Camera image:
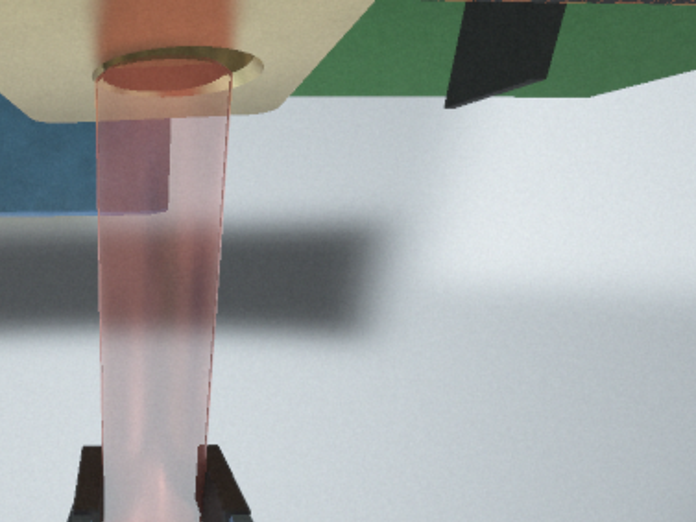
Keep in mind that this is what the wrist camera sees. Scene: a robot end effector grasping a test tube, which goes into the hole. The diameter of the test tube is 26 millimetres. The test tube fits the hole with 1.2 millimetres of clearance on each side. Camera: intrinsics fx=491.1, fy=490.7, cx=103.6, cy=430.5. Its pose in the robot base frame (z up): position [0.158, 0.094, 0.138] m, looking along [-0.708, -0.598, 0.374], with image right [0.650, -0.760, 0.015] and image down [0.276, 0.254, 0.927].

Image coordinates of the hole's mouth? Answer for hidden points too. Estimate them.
(175, 75)

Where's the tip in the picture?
(163, 75)

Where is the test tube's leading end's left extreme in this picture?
(102, 78)

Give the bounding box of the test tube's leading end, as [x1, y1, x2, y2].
[101, 54, 226, 91]

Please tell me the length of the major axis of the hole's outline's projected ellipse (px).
150 px

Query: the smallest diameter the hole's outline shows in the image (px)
43 px

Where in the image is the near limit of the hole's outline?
(177, 50)

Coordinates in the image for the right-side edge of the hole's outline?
(251, 71)

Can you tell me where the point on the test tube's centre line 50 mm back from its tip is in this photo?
(156, 337)

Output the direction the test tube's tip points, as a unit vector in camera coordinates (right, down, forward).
[-0.01, -0.93, -0.37]

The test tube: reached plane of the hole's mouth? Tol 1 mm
yes

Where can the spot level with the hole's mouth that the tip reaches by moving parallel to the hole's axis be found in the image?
(163, 74)

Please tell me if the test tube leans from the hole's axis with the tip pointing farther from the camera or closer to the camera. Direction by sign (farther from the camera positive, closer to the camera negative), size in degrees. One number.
0

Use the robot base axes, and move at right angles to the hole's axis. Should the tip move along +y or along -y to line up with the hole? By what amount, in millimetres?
-y, 3 mm

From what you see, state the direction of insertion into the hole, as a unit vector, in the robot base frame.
[0.00, 0.00, -1.00]

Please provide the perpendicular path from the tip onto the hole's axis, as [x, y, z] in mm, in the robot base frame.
[0.9, -2.7, 0.0]

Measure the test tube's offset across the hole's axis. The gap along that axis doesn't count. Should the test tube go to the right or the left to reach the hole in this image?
The right

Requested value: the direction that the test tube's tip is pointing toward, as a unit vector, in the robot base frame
[0.00, 0.00, -1.00]
